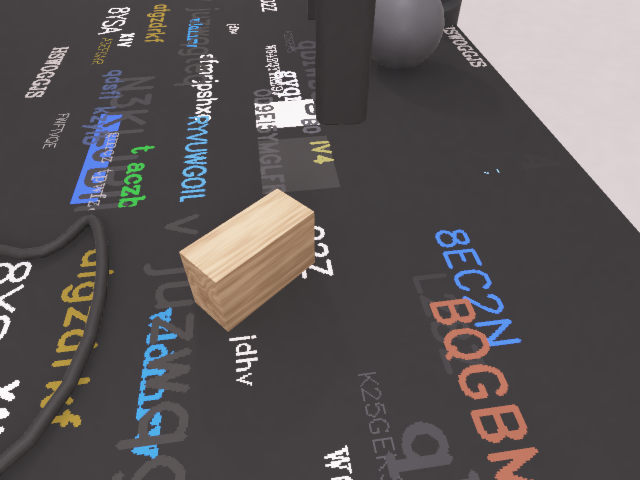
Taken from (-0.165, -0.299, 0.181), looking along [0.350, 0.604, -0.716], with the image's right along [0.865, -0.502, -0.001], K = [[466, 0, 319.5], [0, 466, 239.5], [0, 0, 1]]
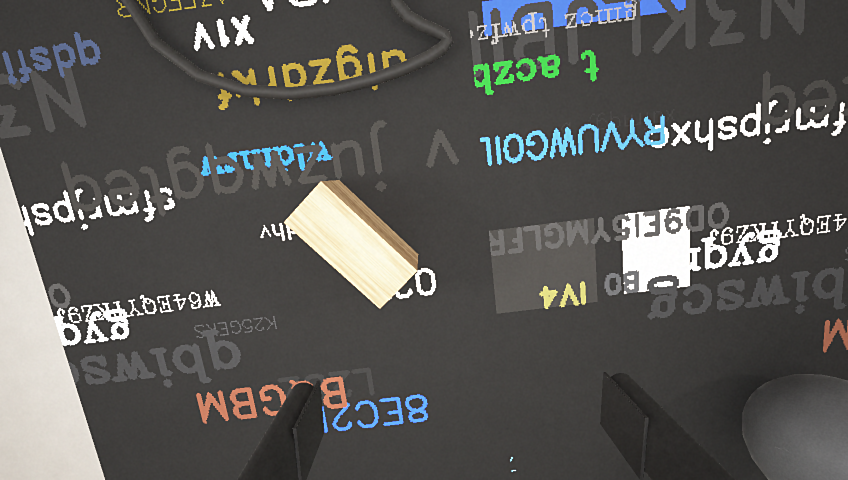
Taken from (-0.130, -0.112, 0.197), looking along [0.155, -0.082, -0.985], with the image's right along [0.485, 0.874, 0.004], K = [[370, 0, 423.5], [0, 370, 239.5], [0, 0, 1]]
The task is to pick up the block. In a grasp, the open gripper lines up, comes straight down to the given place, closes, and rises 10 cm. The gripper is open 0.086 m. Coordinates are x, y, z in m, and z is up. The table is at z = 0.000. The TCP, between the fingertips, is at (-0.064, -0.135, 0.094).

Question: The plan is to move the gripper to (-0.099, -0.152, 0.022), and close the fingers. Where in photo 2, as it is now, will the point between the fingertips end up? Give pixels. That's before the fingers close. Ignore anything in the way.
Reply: (381, 270)

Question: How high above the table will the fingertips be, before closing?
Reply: 0.022 m

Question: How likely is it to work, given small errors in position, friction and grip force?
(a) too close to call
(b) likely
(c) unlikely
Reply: b
